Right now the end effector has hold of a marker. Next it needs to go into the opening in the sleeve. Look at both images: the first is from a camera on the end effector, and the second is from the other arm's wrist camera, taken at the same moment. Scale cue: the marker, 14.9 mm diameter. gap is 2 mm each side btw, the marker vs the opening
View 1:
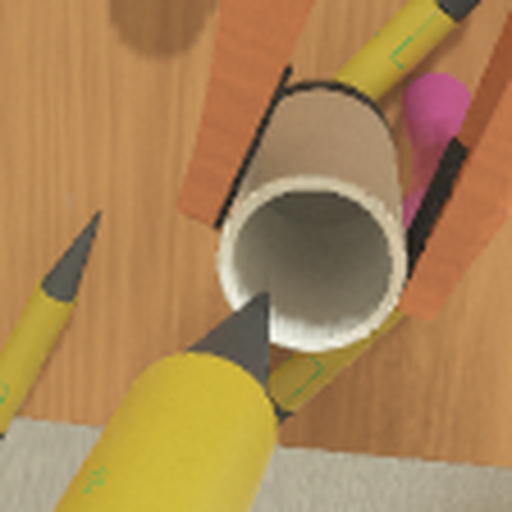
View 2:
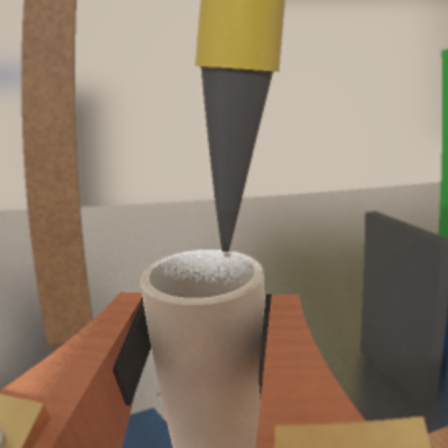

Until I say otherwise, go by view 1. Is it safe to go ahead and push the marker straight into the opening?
No. Swing the marker's rear end 7 degrees right, pivoting on its leading end. Shift the marker 5 mm right and 4 mm towards the camera. Then push it straight in.
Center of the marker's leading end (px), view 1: [263, 296]
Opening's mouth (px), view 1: [311, 265]
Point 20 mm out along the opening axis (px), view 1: [306, 332]
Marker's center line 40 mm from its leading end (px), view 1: [184, 456]
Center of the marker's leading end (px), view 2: [225, 251]
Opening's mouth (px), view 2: [201, 272]
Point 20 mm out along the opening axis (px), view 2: [192, 164]
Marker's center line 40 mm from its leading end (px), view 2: [240, 32]
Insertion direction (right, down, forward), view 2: [0.03, 0.98, 0.20]
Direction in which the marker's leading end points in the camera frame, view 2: [-0.08, 0.99, 0.15]
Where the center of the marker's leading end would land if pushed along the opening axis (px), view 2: [226, 261]
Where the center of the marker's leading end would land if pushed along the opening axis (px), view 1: [264, 290]
